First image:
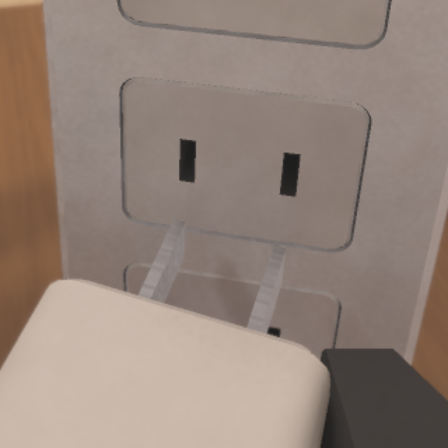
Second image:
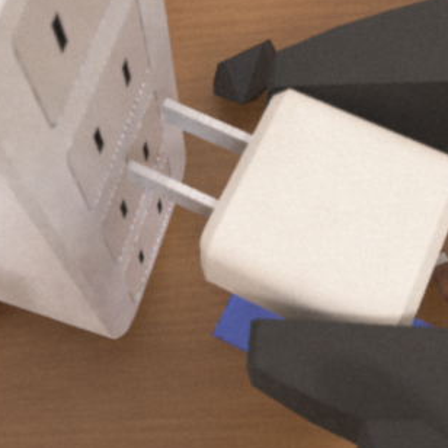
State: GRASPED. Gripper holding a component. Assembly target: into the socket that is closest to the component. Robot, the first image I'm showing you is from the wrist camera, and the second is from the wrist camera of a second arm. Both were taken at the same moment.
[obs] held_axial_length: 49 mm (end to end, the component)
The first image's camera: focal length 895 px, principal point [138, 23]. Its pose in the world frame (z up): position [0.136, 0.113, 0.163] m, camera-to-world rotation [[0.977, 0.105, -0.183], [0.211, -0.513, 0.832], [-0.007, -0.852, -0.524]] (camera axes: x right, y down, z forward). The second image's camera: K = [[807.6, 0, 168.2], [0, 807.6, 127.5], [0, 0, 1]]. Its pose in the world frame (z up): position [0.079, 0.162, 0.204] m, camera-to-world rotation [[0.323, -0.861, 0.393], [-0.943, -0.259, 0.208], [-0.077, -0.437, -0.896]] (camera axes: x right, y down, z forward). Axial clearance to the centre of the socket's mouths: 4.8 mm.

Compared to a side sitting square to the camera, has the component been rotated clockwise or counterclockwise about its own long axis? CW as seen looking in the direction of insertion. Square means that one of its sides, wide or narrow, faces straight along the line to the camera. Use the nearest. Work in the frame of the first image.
counterclockwise

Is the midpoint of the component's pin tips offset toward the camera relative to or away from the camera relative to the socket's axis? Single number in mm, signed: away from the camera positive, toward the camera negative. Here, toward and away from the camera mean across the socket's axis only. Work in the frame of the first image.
9.1

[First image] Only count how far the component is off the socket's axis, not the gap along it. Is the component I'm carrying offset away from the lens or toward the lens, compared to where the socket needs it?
It's offset away from the lens.

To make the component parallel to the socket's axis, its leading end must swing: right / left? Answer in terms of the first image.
left

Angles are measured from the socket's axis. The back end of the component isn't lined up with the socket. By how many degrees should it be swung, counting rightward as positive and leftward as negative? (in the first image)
+8°

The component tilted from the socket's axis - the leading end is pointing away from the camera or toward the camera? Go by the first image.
toward
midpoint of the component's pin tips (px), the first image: [228, 248]
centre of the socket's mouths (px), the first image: [238, 167]
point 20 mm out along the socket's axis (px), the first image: [215, 291]
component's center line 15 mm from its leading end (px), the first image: [191, 344]
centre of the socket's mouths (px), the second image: [113, 106]
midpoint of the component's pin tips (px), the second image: [146, 139]
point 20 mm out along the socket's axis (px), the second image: [232, 139]
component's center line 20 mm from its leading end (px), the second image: [254, 188]
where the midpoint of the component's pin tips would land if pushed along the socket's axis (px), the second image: [120, 131]
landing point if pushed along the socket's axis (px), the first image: [233, 221]
